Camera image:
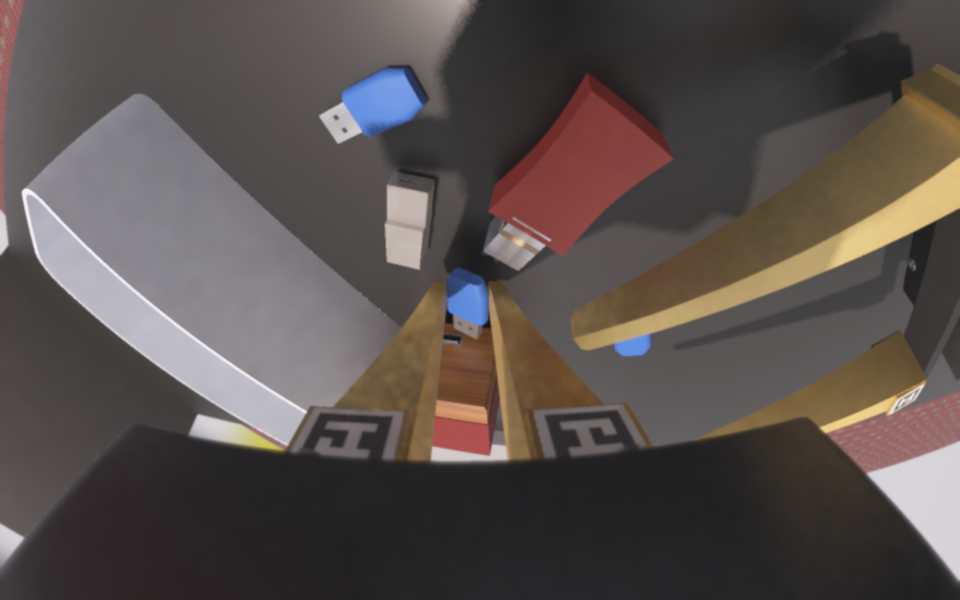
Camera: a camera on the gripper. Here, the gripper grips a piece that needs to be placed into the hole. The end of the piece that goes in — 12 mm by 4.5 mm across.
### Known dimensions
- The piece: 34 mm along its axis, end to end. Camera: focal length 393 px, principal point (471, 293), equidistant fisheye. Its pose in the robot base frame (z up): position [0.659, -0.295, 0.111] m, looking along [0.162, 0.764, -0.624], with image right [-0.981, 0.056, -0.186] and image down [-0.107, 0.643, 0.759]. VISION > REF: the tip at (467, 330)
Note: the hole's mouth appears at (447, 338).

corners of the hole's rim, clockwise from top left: (435, 332), (461, 336), (459, 344), (433, 341)
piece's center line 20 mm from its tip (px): (467, 301)
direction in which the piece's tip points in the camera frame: [0.00, 0.66, 0.75]
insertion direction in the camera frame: [0.06, 0.64, 0.76]
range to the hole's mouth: 17.9 cm
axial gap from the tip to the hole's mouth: 5.4 mm
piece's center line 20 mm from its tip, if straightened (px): (464, 302)
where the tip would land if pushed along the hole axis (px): (468, 337)
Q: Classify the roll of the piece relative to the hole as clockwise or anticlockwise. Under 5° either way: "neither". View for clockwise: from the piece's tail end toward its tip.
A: clockwise
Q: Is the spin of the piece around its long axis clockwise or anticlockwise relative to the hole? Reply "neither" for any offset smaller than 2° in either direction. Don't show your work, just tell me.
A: clockwise
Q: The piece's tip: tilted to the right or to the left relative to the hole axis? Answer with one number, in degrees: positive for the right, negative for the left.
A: -3
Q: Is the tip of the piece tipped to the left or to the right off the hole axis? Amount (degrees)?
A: 3° left
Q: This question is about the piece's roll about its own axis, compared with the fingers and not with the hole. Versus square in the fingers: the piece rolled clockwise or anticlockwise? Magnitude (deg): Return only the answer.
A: 32° clockwise
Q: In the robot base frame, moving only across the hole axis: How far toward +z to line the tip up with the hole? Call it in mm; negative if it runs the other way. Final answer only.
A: 2.4
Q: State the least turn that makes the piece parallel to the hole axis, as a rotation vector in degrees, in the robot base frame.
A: [-2, 0, 3]
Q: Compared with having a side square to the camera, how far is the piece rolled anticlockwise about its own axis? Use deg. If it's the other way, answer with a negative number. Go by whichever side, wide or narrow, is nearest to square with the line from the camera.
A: -32
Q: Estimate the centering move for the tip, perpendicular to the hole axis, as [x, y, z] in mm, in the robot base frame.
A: [9.3, 0.0, 2.4]
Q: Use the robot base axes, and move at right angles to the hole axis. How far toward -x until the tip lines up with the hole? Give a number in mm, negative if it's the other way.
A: -9.3
